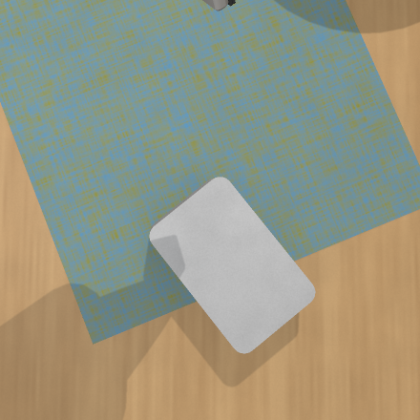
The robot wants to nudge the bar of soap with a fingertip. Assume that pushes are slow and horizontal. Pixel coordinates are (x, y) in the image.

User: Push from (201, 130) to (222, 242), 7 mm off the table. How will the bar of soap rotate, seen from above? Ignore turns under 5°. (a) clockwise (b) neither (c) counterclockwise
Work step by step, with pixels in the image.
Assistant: In the image, it goes mostly down.
The center of mass is at (228, 260).
The push's line passes through the center of mass.
Pushing down, through the center of mass, slides it with almost no turn.
Answer: b
